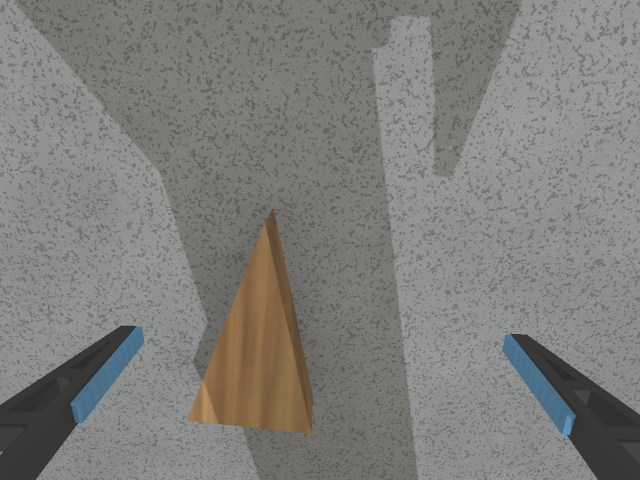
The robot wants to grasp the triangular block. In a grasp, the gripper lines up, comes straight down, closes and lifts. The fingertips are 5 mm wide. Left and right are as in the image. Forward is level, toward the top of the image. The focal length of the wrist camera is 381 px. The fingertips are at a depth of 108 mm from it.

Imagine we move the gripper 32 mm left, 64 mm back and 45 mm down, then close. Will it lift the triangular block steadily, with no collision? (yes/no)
yes

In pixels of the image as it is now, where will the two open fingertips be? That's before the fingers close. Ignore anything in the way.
(142, 398) and (366, 404)

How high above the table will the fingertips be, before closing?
16 mm
